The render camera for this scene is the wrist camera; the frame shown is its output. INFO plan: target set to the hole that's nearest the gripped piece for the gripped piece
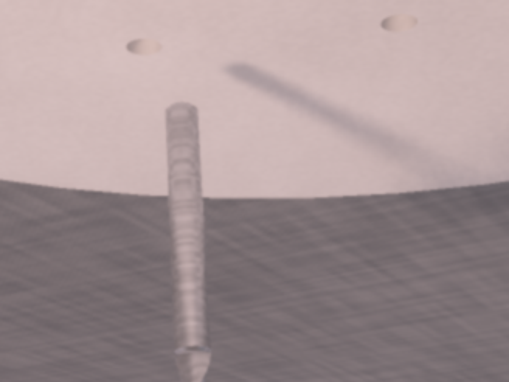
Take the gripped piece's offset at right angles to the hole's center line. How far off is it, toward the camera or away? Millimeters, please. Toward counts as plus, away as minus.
+1.7 mm

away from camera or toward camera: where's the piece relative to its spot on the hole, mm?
toward camera, 1.7 mm

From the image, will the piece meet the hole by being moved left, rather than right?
Yes

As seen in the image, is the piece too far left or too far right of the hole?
Too far right

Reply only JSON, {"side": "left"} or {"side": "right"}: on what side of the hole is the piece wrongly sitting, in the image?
{"side": "right"}

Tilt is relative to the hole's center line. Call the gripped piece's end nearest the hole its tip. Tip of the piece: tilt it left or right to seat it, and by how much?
Right by 2°

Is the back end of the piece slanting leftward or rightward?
It slants rightward.
